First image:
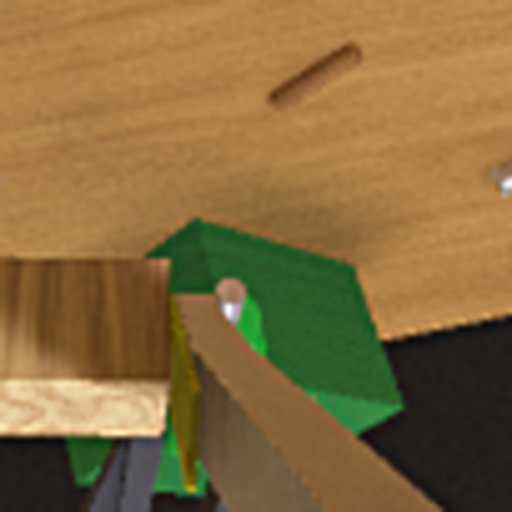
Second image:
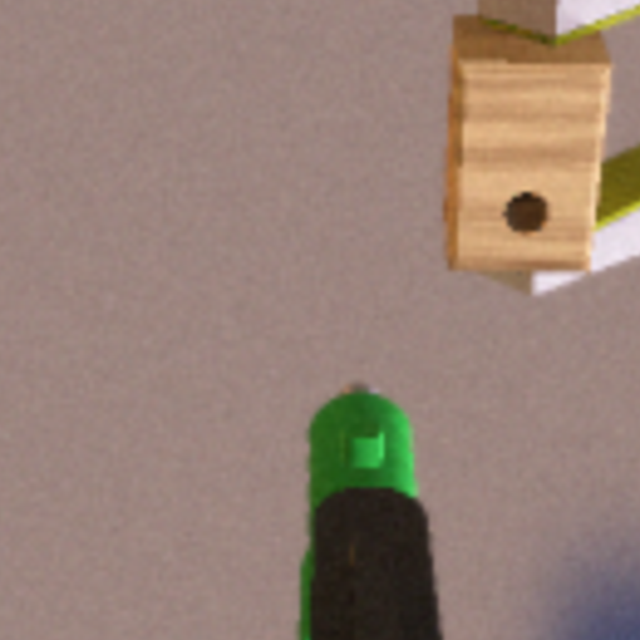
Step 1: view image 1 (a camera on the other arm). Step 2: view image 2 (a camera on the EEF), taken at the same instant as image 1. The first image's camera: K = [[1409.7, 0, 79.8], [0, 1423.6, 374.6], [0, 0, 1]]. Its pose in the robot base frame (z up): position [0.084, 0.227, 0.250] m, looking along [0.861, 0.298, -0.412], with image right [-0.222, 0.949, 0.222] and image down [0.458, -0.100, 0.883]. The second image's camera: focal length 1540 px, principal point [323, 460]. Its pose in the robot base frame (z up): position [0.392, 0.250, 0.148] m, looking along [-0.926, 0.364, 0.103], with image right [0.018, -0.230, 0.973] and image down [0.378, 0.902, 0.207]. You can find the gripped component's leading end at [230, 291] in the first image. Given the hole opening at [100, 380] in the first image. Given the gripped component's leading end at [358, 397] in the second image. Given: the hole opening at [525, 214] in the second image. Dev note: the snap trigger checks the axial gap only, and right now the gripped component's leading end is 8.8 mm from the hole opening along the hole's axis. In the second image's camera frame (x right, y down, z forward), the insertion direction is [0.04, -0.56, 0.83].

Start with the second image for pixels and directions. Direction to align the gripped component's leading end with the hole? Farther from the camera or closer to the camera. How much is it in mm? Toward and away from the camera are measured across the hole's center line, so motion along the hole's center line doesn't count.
16.1 mm closer

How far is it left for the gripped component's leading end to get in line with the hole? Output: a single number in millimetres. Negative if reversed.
-18.7
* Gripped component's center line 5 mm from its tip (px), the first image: [226, 310]
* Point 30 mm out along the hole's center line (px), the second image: [549, 358]
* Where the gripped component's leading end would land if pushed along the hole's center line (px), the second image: [359, 356]
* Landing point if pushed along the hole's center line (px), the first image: [238, 258]

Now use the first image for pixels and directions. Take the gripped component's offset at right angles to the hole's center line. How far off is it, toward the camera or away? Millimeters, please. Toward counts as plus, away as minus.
-19.8 mm
